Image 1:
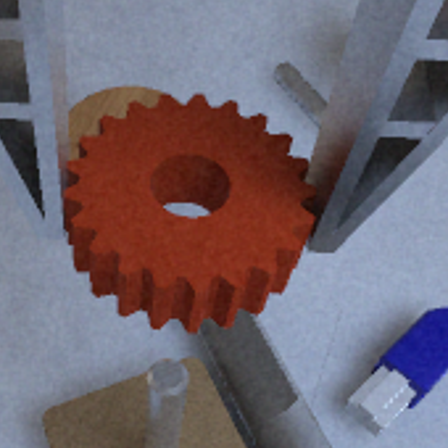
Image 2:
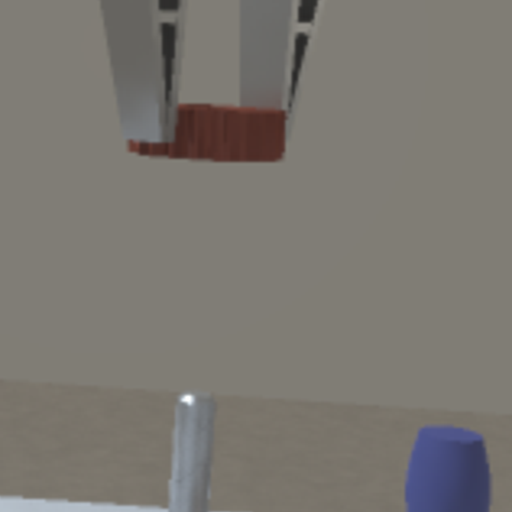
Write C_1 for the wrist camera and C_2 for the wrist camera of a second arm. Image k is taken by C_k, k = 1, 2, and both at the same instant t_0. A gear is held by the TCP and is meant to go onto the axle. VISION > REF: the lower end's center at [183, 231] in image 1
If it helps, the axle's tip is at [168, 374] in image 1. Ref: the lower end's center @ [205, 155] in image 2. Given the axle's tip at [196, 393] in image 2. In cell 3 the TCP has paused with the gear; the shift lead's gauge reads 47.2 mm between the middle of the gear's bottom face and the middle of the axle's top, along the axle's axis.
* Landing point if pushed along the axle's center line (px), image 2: [190, 392]
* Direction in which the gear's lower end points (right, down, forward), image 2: [-0.05, 1.00, -0.01]
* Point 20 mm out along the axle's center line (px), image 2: [203, 292]
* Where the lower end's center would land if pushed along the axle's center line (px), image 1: [168, 382]
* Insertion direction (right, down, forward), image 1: [0.01, 0.48, 0.88]
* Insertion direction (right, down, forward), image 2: [-0.07, 1.00, -0.03]

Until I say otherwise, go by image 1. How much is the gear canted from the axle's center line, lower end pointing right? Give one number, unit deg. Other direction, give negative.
-2
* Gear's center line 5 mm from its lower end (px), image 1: [186, 208]
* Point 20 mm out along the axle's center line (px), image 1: [173, 321]

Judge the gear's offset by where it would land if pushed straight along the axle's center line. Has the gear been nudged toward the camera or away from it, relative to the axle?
Toward it

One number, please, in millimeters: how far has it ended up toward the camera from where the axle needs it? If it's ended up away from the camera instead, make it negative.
+2 mm

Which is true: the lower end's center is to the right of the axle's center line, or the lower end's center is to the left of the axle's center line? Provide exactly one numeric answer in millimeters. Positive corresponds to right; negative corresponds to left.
0
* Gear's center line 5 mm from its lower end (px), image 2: [207, 130]
